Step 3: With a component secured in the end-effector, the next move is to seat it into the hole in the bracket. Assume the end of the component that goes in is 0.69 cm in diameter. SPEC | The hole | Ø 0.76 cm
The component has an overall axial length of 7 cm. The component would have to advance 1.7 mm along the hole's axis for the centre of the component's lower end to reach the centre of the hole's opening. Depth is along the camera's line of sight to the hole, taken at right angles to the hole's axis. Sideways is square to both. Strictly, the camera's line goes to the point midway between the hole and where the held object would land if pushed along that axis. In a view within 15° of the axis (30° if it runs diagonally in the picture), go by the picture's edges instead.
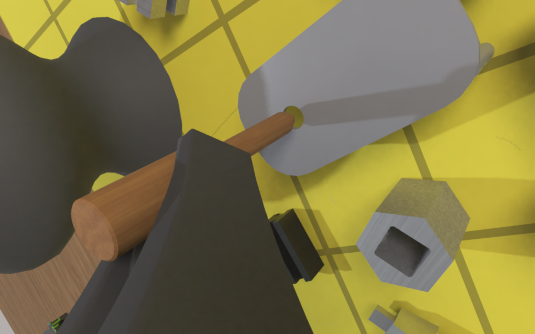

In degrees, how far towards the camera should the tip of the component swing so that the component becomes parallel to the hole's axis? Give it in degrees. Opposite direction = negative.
0
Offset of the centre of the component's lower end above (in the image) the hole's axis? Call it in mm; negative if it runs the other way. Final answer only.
0
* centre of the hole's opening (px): (293,117)
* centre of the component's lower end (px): (290,119)
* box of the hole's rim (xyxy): [282, 105, 303, 129]
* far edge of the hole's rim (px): (284,122)
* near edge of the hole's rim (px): (301,112)
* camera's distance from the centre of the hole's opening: 12.9 cm
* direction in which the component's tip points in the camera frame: [0.55, -0.38, 0.74]
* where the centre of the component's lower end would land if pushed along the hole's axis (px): (292,117)
